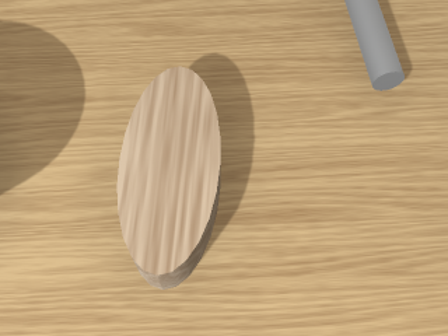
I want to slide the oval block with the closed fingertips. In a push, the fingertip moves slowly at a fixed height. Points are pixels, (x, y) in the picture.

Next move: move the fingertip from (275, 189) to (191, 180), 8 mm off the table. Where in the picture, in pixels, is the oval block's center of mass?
(172, 172)

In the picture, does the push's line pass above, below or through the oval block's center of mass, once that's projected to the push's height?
Through it

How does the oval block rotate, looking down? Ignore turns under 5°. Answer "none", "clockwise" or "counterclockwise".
none
